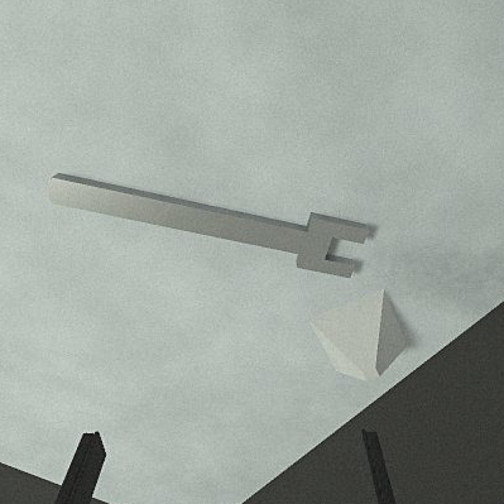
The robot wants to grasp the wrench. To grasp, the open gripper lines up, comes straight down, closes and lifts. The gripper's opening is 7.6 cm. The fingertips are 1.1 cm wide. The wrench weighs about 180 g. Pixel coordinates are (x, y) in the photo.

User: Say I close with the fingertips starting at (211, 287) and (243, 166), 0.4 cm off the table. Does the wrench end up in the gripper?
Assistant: Yes
